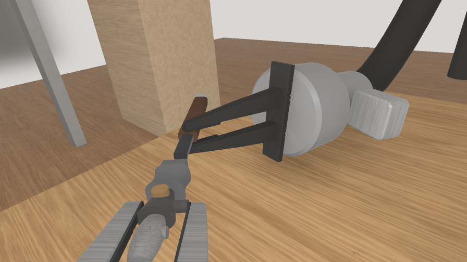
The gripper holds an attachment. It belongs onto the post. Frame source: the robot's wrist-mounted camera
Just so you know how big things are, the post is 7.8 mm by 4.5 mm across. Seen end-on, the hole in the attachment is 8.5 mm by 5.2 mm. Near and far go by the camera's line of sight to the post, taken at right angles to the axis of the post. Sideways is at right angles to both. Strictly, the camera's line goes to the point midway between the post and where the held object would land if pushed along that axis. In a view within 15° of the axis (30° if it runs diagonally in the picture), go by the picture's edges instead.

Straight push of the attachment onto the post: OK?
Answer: Not yet. Tilt the attachment's rear end 3 degrees farther from the camera, pivoting on its leading end. Roll it 5 degrees clockwise, as seen from its rear end. Then push it straight on.

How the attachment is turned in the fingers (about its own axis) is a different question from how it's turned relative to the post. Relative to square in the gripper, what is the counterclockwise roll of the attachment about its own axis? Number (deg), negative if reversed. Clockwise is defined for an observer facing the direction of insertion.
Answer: 5

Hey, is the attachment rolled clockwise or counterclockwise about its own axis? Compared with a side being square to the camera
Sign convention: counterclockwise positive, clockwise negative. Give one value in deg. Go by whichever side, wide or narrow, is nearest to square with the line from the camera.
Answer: 27
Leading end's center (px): [176, 167]
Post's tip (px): [180, 156]
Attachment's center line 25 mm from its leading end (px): [165, 195]
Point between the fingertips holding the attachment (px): [166, 204]
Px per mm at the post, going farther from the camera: 1.5
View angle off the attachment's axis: 32 degrees
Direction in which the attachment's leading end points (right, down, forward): [-0.01, -0.37, 0.93]
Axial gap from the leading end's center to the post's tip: 11.6 mm
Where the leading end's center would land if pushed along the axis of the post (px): [180, 156]
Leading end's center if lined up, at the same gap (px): [176, 167]
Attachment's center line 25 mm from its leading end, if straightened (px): [165, 197]
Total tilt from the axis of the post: 3 degrees
